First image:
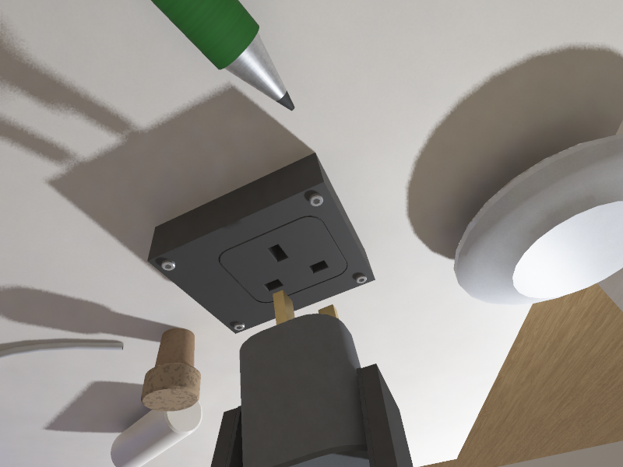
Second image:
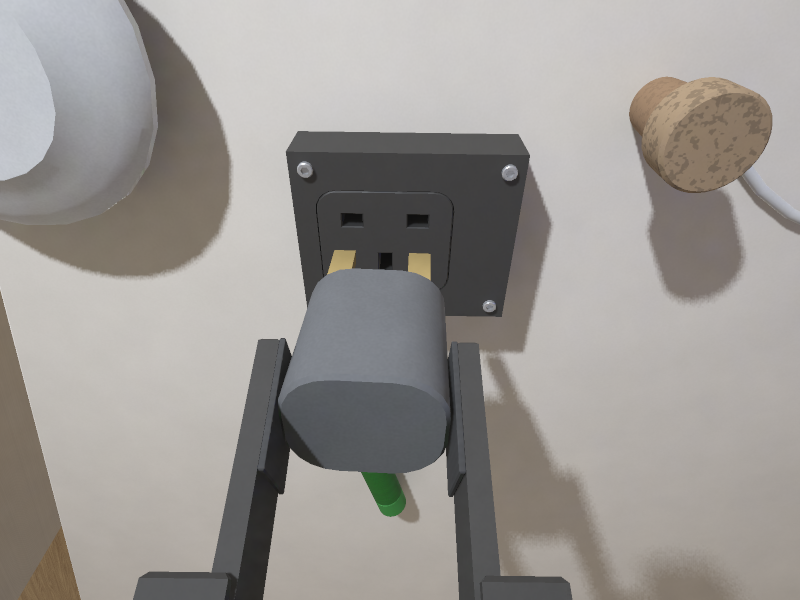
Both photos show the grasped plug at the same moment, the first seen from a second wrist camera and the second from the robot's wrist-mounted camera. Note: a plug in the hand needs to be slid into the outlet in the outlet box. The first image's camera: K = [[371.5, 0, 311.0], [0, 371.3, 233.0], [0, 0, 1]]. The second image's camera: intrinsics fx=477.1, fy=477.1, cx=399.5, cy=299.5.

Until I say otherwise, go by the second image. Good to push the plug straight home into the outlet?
Yes. It's lined up and straight, so slide it straight in.
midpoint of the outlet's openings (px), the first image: [285, 263]
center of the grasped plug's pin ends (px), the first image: [291, 306]
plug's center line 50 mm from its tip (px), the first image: [314, 452]
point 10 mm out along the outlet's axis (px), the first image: [288, 282]
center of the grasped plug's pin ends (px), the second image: [382, 282]
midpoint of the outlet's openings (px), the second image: [385, 245]
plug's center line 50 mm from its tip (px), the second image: [366, 409]
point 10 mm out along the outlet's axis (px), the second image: [384, 261]
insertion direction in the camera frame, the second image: [0.02, -0.60, 0.80]
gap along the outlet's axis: 22.1 mm
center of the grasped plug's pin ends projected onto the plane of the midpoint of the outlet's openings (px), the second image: [385, 246]
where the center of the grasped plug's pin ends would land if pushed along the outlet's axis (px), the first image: [285, 263]
